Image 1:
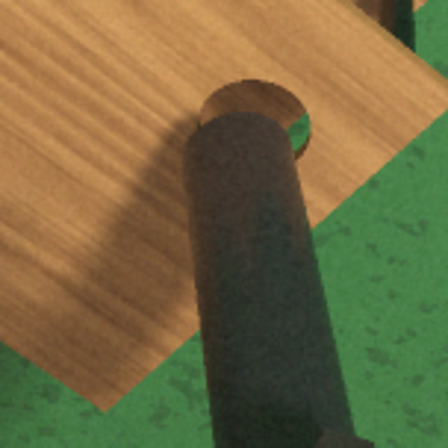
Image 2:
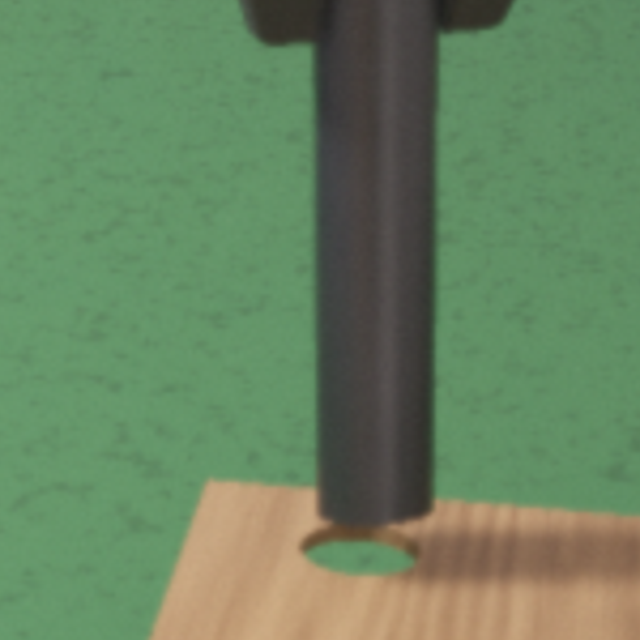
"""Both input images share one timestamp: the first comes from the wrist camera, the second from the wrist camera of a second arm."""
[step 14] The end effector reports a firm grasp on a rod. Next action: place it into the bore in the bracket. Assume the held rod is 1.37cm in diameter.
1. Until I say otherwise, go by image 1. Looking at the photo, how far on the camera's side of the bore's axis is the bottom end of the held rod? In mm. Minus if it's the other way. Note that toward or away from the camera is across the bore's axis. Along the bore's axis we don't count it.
-0.6

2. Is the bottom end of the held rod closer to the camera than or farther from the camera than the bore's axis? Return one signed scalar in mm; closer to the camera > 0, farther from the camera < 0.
-0.6

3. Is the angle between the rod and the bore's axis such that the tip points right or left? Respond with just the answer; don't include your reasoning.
Left

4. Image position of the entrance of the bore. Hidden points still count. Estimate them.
(253, 128)

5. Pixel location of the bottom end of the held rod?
(237, 157)

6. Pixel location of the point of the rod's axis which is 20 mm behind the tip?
(256, 275)

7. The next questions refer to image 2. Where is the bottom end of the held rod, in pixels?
(374, 512)

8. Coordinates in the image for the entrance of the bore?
(360, 549)

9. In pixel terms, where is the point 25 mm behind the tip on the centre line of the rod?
(375, 297)

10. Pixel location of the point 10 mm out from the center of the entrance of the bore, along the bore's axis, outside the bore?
(367, 472)

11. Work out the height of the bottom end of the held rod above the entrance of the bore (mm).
5.4

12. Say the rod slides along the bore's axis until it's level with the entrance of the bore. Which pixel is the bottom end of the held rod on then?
(370, 553)

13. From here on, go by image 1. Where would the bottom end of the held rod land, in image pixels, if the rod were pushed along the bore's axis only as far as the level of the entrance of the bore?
(241, 130)

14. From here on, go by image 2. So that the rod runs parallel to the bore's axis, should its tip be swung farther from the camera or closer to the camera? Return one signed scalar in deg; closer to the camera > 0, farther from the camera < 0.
-11
